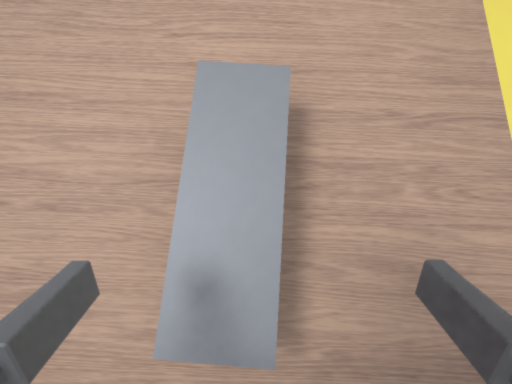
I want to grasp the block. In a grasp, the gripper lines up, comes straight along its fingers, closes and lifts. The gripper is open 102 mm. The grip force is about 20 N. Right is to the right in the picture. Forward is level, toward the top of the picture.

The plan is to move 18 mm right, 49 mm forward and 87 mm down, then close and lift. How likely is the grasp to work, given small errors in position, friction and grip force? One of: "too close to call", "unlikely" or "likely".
unlikely

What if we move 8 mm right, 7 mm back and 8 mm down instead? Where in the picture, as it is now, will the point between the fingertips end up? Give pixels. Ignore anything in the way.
(280, 295)

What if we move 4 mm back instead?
(257, 290)
